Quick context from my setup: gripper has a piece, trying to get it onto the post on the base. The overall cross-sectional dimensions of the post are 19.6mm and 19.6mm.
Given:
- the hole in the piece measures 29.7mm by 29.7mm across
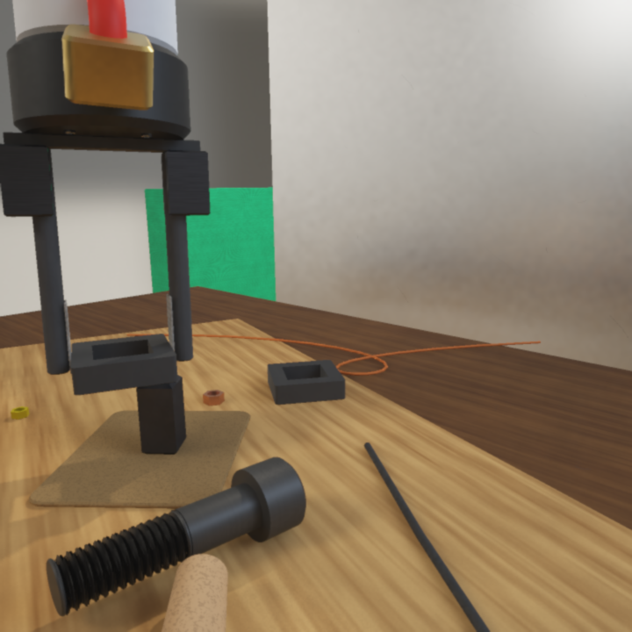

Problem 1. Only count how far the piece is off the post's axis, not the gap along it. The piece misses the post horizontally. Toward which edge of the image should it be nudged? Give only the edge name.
right
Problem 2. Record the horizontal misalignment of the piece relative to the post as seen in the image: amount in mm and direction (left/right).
18.1 mm left
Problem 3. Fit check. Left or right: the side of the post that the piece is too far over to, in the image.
Left
